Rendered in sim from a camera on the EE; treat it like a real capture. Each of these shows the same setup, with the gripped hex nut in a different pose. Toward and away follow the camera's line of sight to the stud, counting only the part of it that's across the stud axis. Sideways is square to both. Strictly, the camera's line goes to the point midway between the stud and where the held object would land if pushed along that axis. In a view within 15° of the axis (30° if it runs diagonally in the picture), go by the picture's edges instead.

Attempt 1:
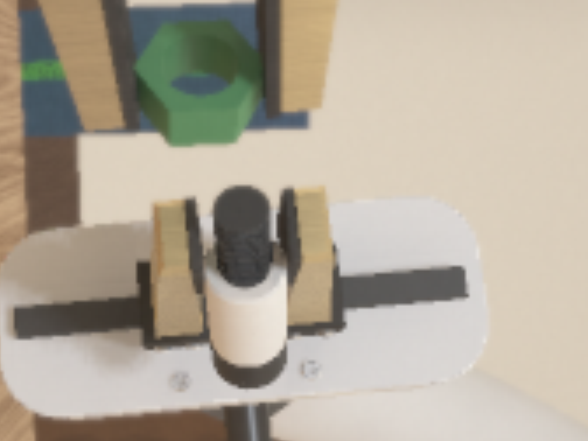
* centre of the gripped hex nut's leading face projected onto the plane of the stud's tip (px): (209, 209)
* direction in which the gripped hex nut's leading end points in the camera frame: [-0.01, 0.56, 0.83]
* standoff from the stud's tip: 29.5 mm

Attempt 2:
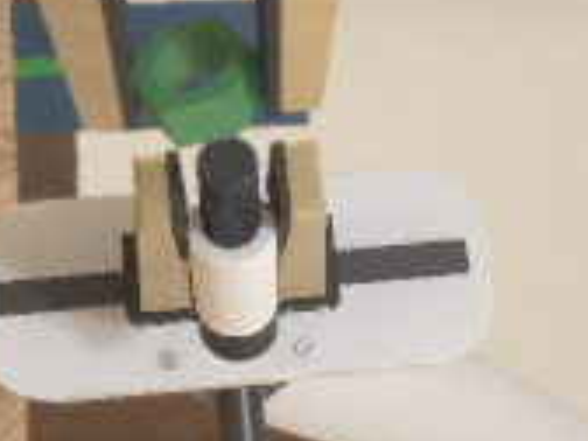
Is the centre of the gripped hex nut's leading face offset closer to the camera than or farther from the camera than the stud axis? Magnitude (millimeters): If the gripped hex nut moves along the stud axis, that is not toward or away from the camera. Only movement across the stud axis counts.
farther, 1.2 mm
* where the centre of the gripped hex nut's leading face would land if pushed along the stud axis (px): (212, 154)
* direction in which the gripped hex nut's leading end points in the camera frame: [0.30, 0.60, 0.74]
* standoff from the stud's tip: 13.5 mm

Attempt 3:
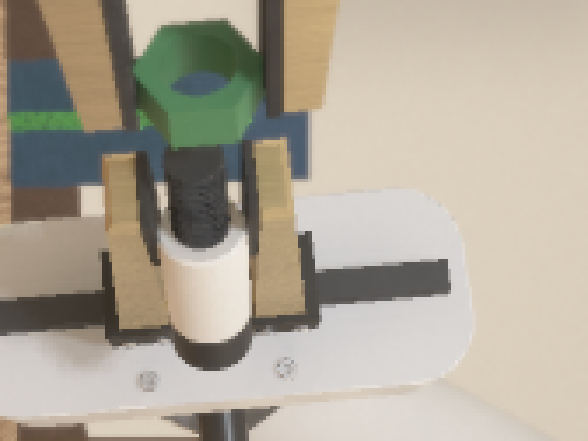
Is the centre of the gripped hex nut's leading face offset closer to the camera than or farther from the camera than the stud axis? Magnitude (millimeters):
0.0 mm
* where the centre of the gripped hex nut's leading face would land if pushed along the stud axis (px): (206, 155)
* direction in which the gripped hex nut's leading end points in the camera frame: [0.07, 0.56, 0.83]
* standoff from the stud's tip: 12.7 mm

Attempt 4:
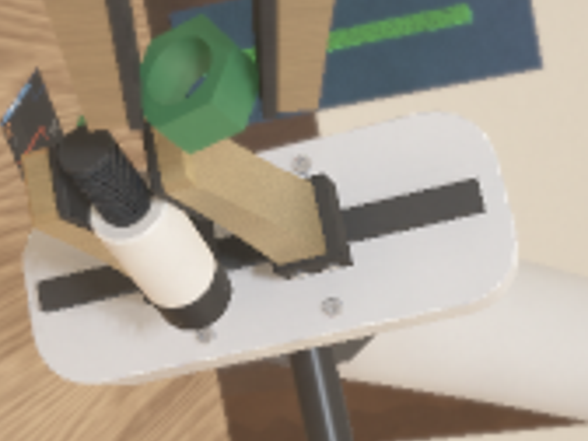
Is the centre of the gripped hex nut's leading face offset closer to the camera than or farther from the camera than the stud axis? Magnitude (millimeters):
closer, 18.3 mm
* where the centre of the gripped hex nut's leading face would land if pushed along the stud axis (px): (241, 150)
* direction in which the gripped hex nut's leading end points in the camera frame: [0.58, 0.43, 0.69]
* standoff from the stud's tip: 14.0 mm

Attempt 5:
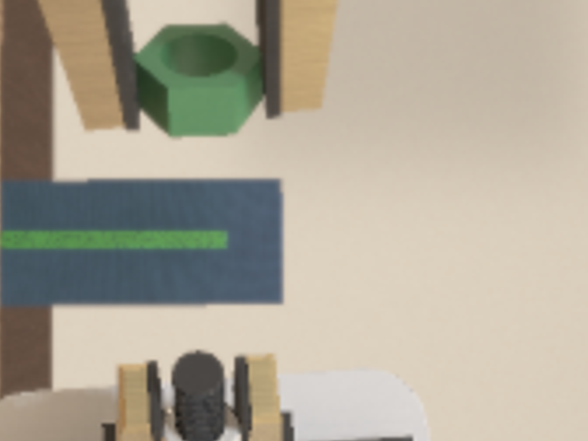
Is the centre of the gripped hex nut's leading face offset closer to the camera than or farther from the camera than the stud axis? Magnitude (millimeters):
farther, 3.5 mm
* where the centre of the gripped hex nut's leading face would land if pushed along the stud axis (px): (208, 355)
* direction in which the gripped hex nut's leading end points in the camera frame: [0.00, 0.78, 0.63]
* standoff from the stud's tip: 65.0 mm

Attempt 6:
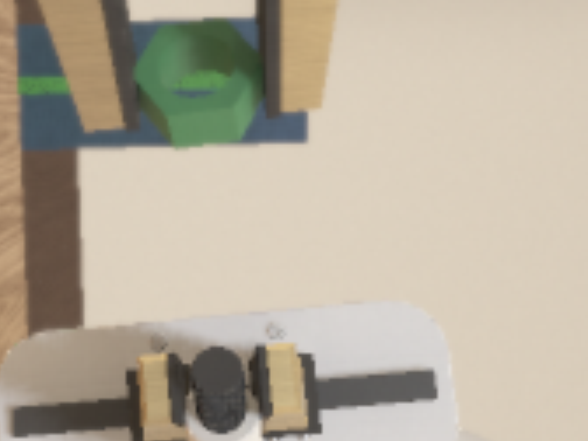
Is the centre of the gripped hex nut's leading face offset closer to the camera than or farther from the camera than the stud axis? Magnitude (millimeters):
farther, 13.6 mm
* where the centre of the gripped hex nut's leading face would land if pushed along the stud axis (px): (221, 302)
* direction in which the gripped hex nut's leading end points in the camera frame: [0.13, 0.54, 0.83]
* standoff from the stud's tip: 62.7 mm
